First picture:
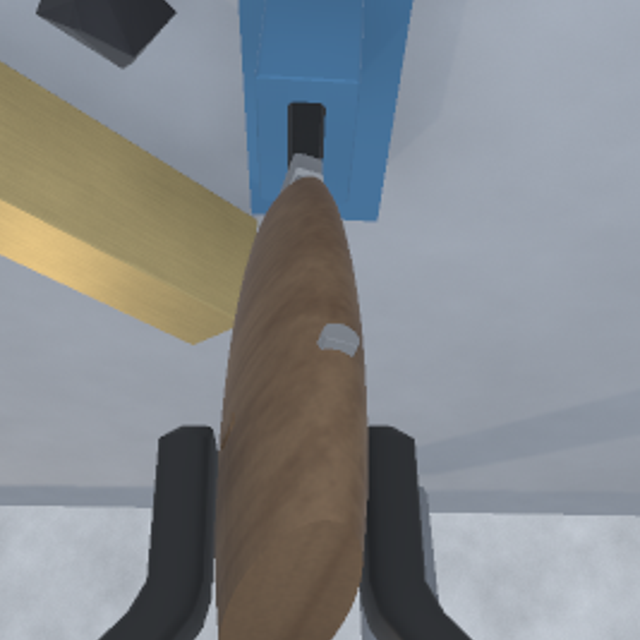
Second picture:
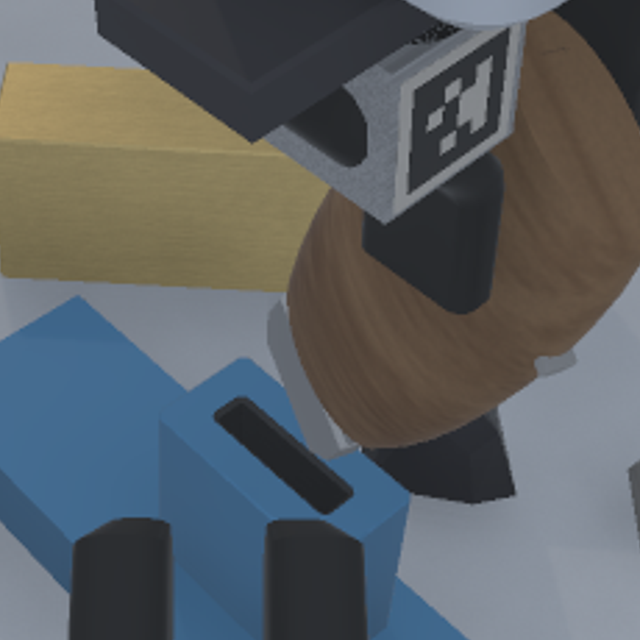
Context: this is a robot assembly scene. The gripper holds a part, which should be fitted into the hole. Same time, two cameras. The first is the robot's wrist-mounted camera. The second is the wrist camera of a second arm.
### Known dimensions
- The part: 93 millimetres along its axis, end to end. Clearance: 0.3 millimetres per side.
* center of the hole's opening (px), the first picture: (305,147)
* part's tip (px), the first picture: (288,196)
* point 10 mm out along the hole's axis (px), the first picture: (302,185)
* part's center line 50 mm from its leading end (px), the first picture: (288,353)
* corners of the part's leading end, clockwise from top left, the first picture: (294,153), (313,159), (283,237), (265,232)
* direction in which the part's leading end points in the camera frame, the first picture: [0.00, -0.53, 0.85]
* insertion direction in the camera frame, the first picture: [0.08, -0.84, 0.53]
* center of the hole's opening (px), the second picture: (282,453)
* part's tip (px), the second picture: (298,392)
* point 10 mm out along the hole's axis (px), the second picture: (285,413)
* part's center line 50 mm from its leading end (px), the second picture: (421,276)
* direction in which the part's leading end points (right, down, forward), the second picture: [-0.27, 0.40, 0.88]
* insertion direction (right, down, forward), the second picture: [-0.03, 0.73, 0.68]
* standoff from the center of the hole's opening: 13 mm
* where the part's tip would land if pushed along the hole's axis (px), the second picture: (293,445)
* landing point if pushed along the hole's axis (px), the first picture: (293,146)
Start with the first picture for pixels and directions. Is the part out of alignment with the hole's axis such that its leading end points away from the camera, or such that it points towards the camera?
away
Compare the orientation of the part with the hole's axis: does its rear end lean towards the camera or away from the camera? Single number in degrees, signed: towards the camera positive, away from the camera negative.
26
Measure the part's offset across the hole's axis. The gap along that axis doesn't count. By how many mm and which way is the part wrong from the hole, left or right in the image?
3 mm left
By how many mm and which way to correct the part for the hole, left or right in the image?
3 mm right
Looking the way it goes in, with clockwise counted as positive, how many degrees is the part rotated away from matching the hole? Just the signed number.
+17
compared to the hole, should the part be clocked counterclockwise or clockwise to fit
counterclockwise
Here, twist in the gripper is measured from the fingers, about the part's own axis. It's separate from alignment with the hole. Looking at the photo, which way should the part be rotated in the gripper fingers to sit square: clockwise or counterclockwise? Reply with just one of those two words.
counterclockwise
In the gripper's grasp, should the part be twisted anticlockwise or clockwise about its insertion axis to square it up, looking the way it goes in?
Anticlockwise
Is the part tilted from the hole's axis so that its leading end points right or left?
left
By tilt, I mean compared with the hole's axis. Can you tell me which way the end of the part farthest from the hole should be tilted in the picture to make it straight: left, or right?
Left
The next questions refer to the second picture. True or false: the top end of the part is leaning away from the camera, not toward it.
False
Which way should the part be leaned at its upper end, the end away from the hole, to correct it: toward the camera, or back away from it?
Back away from it
